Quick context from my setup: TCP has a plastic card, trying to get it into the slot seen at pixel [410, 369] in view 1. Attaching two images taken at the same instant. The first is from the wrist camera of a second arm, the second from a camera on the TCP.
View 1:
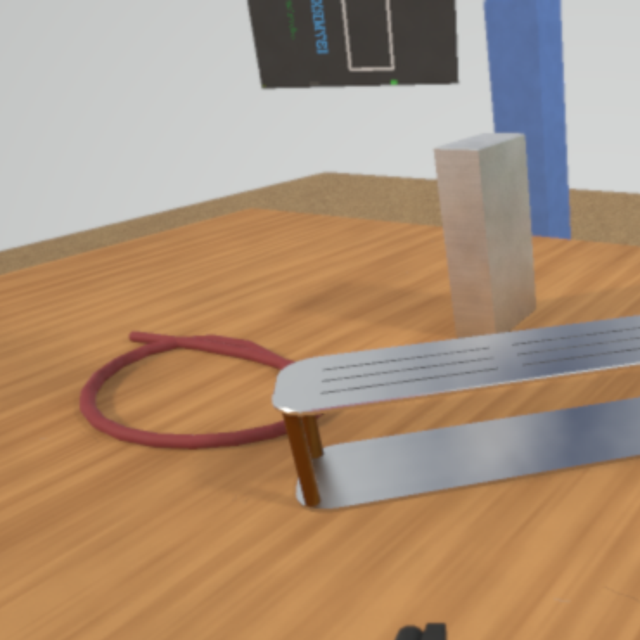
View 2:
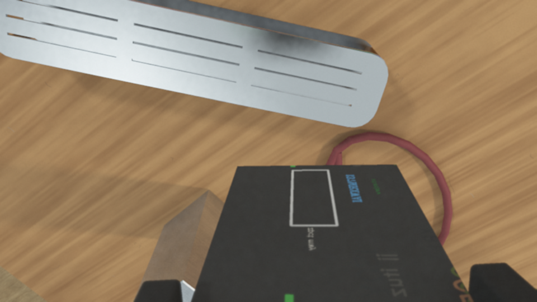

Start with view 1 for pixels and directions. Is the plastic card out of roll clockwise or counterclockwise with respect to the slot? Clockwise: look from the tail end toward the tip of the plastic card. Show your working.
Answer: Across its tip, its midline runs from (267, 88) to (453, 84)
Matched to the slot, that would run from (266, 84) to (459, 87)
So it's rolled about 14° counterclockwise
Final answer: Counterclockwise
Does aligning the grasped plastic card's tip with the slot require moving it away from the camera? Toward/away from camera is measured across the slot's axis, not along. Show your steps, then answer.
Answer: View 1: tip at (365, 86), slot at (410, 369)
View 2: tip at (315, 166), slot at (305, 79)
Let g be the gap along the axis, d the offset away from view 1's camera, and s the offset to the right in view 1
s ≈ 0.0 mm
In view 1 it looks 78.6 mm out along the axis: 0.92 g + 0.39 d = 78.6
In view 2 it looks 29.5 mm out along the axis: 0.3 g + 0.87 d - 0.4 s = 29.5
Solving: g = 83.2 mm, d = 5.2 mm
Final answer: No
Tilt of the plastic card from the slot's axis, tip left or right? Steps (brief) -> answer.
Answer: Tip at (365, 86)
10 mm back along its center line: (362, 46)
If it were straight, that would be at (359, 45)
The difference has a component of 2.3 px right
At about 3.84 px/mm, that's 2.3 / 3.84 = 0.6 mm
Its tail end leans asin(0.6 / 10) = 3° that way, so its tip points left
Final answer: Left
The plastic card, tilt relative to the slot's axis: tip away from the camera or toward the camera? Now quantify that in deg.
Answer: Away, 5°
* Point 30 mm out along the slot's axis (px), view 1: (396, 279)
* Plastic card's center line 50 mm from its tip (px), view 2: (324, 252)
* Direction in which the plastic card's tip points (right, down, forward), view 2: [0.07, -0.36, 0.93]
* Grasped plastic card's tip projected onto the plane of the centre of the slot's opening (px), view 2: (303, 88)
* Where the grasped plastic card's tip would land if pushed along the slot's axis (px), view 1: (409, 362)
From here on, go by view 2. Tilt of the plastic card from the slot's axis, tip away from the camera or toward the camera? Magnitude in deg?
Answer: Away, 6°
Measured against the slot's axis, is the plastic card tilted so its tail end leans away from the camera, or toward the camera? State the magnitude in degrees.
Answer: Toward, 6°
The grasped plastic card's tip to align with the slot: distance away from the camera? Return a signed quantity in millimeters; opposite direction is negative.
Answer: -4.8
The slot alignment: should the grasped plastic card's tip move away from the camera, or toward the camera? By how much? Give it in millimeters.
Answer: Toward, 4.8 mm
